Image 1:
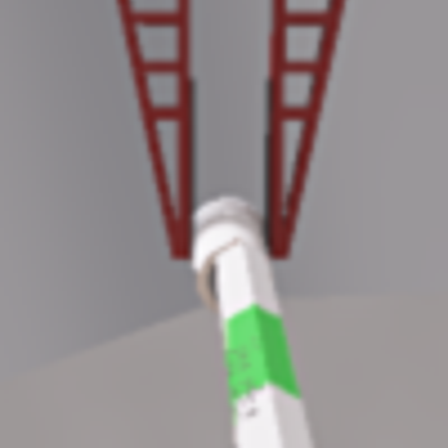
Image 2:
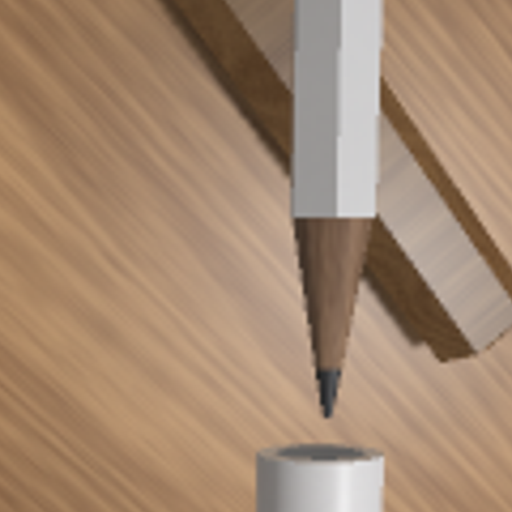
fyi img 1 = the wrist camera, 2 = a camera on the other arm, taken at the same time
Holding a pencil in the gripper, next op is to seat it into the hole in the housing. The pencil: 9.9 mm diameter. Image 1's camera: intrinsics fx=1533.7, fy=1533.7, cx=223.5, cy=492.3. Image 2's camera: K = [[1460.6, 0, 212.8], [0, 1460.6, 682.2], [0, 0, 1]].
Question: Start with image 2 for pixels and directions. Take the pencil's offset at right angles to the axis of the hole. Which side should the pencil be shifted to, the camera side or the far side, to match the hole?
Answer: The far side, 9.3 mm.
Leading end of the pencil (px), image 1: (236, 240)
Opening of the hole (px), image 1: (234, 280)
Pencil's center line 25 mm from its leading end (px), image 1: (242, 275)
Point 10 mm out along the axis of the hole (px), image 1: (237, 295)
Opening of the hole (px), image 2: (320, 452)
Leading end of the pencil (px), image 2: (327, 416)
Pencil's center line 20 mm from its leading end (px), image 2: (331, 226)
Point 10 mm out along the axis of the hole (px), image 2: (322, 366)
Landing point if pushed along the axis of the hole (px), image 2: (326, 465)
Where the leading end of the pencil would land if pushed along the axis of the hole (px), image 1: (235, 233)
